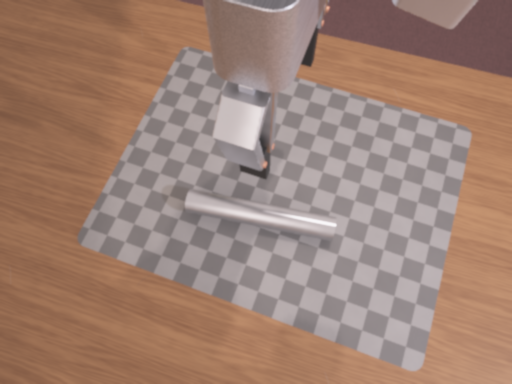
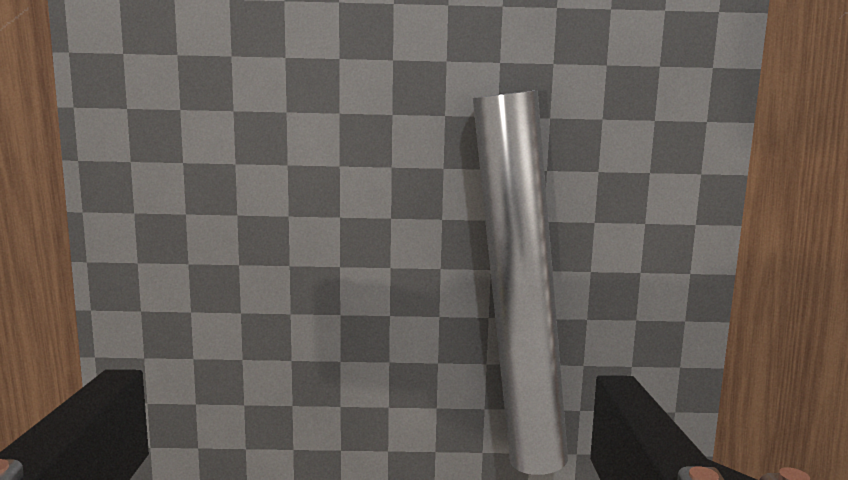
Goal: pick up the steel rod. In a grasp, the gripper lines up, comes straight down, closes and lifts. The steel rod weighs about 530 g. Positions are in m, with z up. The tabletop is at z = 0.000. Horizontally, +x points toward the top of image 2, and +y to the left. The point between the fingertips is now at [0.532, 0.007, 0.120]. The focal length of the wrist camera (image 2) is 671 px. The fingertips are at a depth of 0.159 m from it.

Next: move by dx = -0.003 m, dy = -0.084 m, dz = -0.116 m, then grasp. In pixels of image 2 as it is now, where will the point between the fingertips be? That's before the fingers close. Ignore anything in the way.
[596, 289]

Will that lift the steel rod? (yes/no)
yes

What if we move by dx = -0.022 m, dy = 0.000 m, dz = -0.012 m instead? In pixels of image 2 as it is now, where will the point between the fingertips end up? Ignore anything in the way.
[375, 472]
